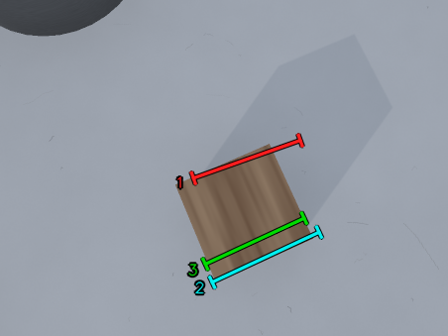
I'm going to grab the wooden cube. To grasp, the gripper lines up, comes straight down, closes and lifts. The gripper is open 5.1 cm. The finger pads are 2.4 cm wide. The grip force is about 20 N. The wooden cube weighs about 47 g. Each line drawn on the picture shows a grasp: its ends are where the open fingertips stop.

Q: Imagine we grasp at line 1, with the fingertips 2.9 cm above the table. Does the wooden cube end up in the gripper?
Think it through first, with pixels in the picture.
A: Open fingertips: (193, 178) and (300, 140)
Way in: a finger hits the wooden cube at (197, 201).
Answer: No.
